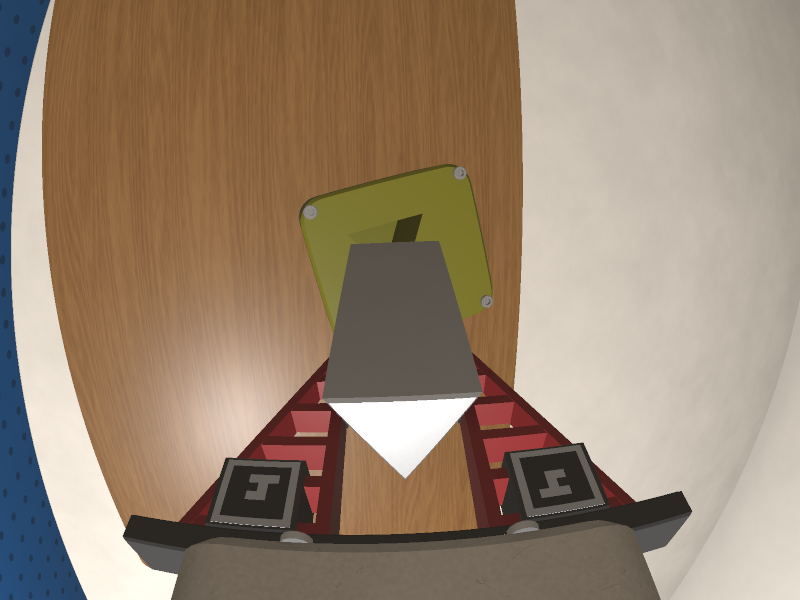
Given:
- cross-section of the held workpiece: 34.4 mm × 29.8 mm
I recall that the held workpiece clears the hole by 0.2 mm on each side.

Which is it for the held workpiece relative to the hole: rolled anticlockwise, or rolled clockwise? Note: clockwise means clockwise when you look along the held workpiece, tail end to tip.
clockwise
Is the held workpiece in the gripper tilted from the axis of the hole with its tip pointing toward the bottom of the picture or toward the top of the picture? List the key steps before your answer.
Tip at [395, 264]
50 mm back along its center line: [399, 334]
If it were straight, that would be at [437, 290]
The difference has a component of 44.6 px toward the bottom of the picture
At about 3.29 px/mm, that's 44.6 / 3.29 = 13.6 mm
Its tail end leans asin(13.6 / 50) = 16° that way, so its tip points toward the top of the picture
Answer: up
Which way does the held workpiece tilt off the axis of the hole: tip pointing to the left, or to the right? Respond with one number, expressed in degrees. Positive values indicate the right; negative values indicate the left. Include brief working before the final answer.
Tip at [395, 264]
50 mm back along its center line: [399, 334]
If it were straight, that would be at [437, 290]
The difference has a component of 34.9 px to the left
At about 3.28 px/mm, that's 34.9 / 3.28 = 10.6 mm
Its tail end leans asin(10.6 / 50) = 12° that way, so its tip points to the right
Answer: 12
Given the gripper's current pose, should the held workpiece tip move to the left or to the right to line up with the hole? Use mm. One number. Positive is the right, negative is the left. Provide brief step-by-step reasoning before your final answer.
Tip at [395, 264], hole at [391, 245]
Gap along the axis ≈ 19.2 mm
Pushed straight in, it lands at [385, 258]
Its miss has a component of 6.1 px to the left
Scale that way ≈ 2.21 px/mm
Offset = 6.1 / 2.21 = 2.8 mm
Answer: 2.8
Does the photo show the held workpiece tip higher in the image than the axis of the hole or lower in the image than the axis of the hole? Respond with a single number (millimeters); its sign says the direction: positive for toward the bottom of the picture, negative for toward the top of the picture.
5.5
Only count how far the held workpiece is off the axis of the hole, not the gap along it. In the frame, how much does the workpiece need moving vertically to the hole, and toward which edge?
5.5 mm, toward the top edge
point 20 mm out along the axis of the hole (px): [402, 251]
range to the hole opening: 18.9 cm
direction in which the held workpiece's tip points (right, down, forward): [-0.03, -0.49, 0.87]
